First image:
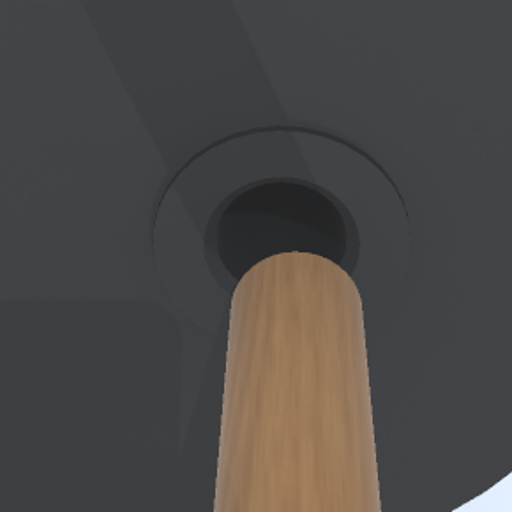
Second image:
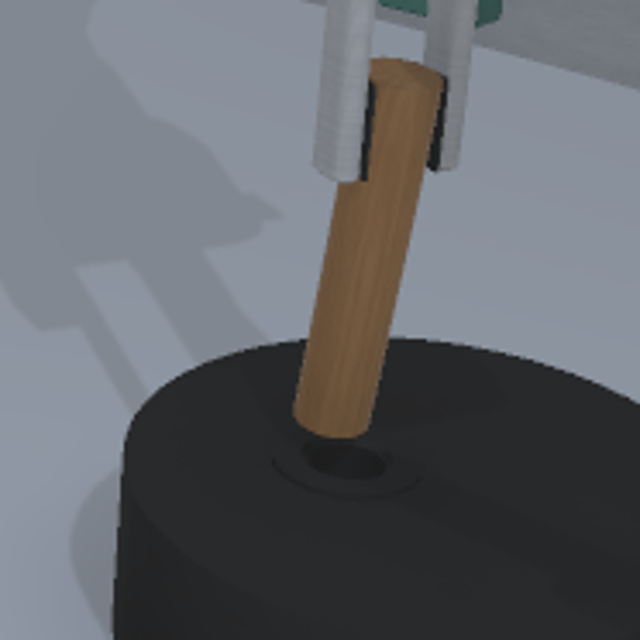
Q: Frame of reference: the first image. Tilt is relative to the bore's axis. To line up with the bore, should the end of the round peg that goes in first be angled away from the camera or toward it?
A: toward
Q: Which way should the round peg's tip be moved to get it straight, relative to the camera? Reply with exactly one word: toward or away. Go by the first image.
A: toward
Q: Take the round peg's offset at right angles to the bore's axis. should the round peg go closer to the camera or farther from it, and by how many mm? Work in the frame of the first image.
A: closer to the camera, 4.5 mm
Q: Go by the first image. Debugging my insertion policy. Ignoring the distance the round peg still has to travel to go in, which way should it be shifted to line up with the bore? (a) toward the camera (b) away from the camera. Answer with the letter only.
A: a
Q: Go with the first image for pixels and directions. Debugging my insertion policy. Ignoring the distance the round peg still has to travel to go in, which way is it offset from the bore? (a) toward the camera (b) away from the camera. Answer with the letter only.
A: b
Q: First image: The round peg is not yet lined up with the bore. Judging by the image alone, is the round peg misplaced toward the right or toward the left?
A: Toward the right
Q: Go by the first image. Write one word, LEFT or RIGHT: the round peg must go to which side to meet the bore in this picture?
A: LEFT
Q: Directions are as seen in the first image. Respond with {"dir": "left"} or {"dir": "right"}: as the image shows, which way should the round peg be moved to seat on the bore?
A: {"dir": "left"}
